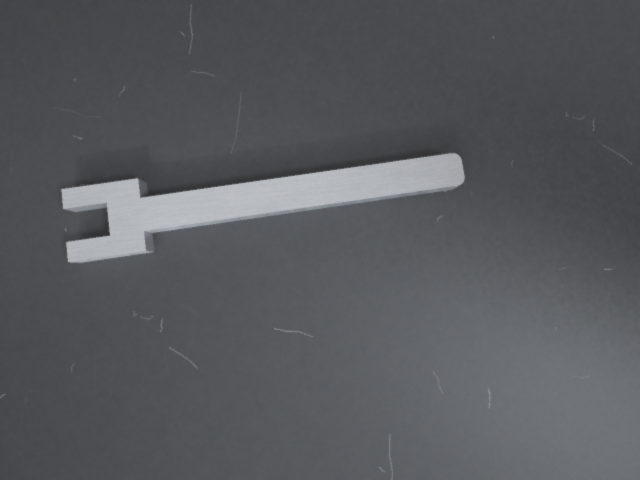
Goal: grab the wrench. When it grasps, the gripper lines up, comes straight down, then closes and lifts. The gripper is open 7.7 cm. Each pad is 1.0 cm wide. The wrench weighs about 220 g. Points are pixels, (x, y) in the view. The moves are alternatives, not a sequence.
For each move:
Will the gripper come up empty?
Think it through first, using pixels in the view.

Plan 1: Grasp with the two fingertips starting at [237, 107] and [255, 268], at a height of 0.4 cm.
Way in: clear.
The fingers overlap it by 0.4 cm from their tips.
Width at the pads: 1.4 cm
Once gripped, the pads press on it head-on.
Weight: about 220 g
Center of mass: [248, 201], 0.1 cm horizontally from the middle of where it's gripped
The pads can hold that.
Answer: No

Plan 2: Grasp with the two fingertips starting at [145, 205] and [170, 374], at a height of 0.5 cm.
Way in: a finger hits the wrench at [132, 203].
Answer: Yes

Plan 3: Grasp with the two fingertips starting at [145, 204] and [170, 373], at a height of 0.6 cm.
Way in: a finger hits the wrench at [141, 203].
Answer: Yes
